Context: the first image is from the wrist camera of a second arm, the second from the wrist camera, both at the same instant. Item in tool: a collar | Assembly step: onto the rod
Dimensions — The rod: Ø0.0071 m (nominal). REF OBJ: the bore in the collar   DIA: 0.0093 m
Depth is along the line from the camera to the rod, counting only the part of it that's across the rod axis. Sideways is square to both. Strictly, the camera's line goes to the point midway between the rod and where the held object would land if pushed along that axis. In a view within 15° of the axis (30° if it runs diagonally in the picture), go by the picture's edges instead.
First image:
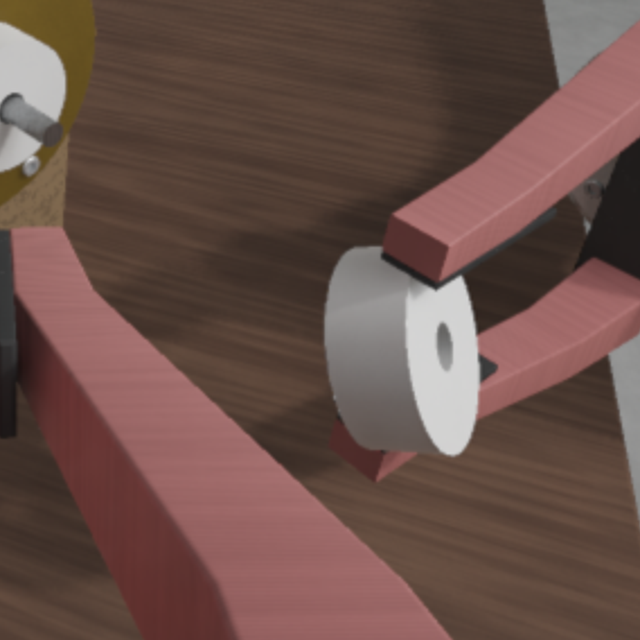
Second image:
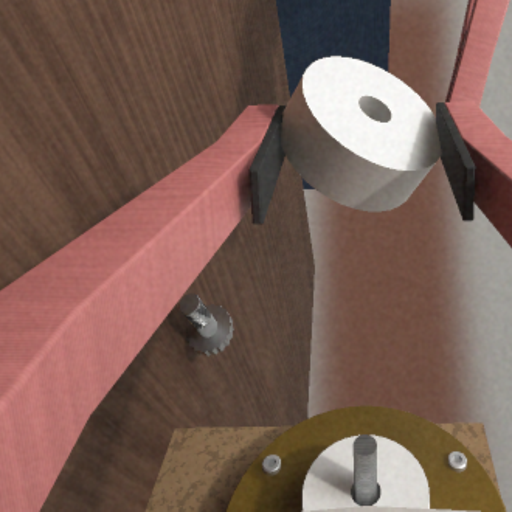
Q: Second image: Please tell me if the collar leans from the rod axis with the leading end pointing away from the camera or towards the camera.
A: away
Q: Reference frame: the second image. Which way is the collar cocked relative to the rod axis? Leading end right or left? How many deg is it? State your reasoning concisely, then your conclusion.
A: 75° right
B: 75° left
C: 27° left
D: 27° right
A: Leading end at x=348, y=149
10 mm back along its center line: x=366, y=122
If it were straight, that would be at x=347, y=112
The difference has a component of 18.4 px right
At about 4.0 px/mm, that's 18.4 / 4.0 = 4.6 mm
Its rear end leans asin(4.6 / 10) = 27° that way, so its leading end points left
=> C
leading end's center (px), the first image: x=366, y=346
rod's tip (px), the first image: x=52, y=135
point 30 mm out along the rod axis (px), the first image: x=134, y=187
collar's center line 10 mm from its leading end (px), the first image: x=418, y=346
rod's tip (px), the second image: x=365, y=445
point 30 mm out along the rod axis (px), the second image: x=363, y=359
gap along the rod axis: 94.5 mm
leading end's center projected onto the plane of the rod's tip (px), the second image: x=354, y=447
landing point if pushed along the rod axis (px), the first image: x=54, y=144
